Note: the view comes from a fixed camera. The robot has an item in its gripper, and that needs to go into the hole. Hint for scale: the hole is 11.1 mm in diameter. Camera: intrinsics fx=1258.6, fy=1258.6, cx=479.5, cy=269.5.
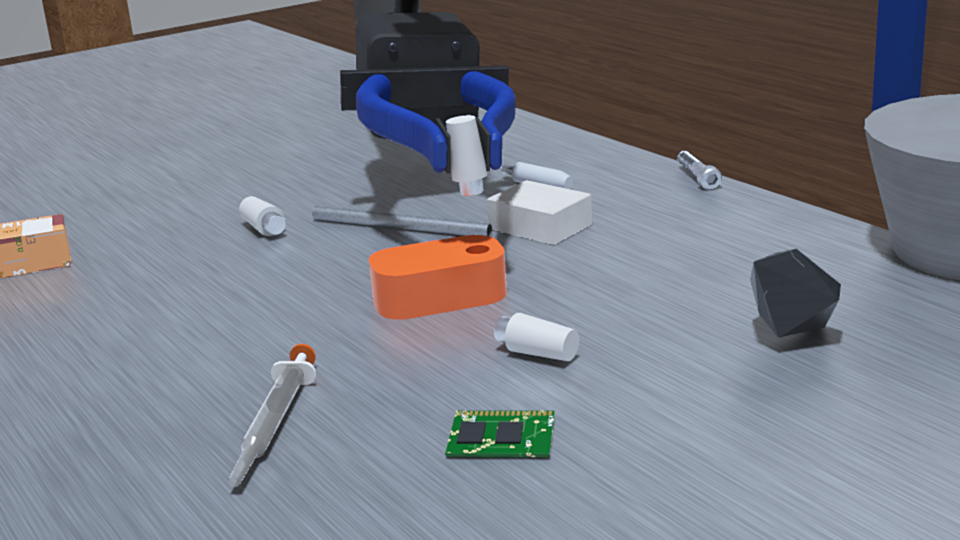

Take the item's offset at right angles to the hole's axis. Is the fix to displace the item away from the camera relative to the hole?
No
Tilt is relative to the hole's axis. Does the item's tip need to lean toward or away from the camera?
It needs to lean away from the camera.
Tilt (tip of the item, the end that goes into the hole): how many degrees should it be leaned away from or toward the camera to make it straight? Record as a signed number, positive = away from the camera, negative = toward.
4°
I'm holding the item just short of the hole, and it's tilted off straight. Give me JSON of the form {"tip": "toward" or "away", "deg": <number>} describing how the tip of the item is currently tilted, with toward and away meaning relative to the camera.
{"tip": "toward", "deg": 4}
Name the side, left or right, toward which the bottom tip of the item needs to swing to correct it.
left
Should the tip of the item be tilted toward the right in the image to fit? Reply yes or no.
no
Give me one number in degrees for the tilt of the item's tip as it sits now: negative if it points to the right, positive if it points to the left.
-5°
